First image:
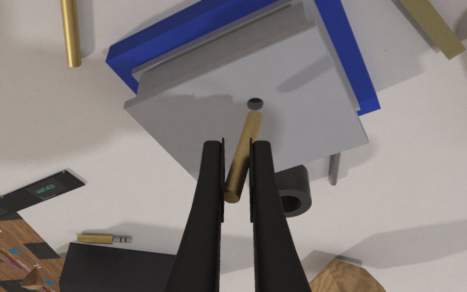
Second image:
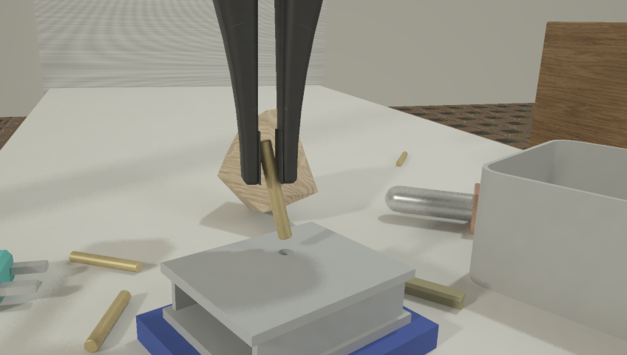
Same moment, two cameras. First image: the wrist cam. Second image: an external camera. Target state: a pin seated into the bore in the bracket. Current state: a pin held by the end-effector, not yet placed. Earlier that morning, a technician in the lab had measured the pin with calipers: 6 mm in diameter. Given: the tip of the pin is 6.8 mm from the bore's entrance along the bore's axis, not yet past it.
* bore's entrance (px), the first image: (255, 104)
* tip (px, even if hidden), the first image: (255, 116)
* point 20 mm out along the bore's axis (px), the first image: (256, 142)
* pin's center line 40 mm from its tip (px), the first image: (232, 191)
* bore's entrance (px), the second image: (285, 252)
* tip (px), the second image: (285, 237)
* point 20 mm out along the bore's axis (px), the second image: (286, 208)
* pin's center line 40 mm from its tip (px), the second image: (265, 147)
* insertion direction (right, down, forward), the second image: [-0.03, 0.96, 0.28]
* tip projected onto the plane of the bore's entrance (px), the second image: (285, 252)
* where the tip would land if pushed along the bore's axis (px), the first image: (254, 103)

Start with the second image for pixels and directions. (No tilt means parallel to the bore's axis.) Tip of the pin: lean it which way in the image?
Left

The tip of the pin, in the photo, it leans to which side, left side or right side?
right

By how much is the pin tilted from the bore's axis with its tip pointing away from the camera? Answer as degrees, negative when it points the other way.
-5

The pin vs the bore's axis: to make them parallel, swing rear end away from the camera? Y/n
no

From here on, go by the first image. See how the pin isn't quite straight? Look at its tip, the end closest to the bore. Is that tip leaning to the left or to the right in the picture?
Right

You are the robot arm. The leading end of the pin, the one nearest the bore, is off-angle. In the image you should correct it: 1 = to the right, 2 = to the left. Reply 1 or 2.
2
